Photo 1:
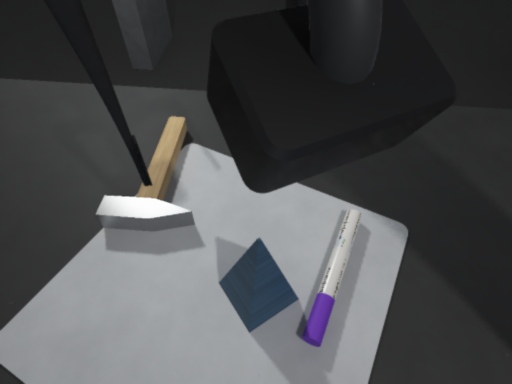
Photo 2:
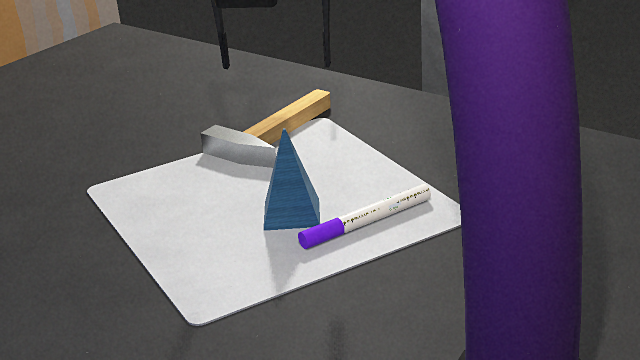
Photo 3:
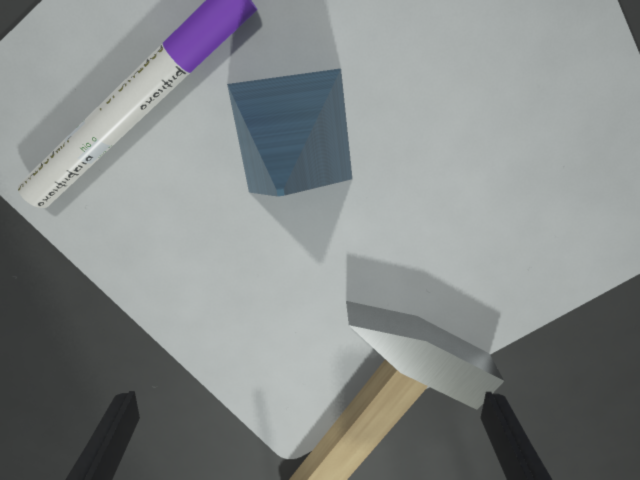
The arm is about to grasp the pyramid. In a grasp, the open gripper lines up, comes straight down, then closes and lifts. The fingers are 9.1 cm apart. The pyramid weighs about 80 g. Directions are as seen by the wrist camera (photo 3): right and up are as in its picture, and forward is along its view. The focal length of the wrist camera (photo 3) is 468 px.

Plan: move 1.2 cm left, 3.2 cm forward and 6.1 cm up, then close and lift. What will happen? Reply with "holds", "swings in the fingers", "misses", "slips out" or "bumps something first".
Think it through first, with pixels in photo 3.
Open fingertips: (139, 187) and (414, 189)
Their height above the table: 8.0 cm
Way in: clear.
The fingers overlap it by 1.0 cm from their tips.
Width at the pads: 0.8 cm
Once gripped, the pads press on it about 15° from head-on.
Weight: about 80 g
Center of mass: (290, 144), 0.1 cm horizontally from the middle of where it's gripped
The pads can hold that.
Answer: holds
